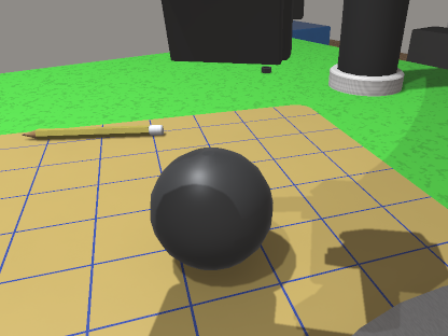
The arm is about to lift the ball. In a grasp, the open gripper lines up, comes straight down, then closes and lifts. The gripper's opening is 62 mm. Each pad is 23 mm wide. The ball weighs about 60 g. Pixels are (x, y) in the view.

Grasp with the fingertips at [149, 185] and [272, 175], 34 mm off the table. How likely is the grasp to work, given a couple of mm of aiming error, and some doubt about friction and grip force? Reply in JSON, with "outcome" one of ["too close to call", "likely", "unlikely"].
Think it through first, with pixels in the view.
Way in: clear.
The fingers overlap it by 22 mm from their tips.
Width at the pads: 54 mm
Once gripped, the pads press on it about 15° from head-on.
Weight: about 60 g
Center of mass: [212, 208], 17 mm horizontally from the middle of where it's gripped
The pads can hold that.
Answer: {"outcome": "likely"}
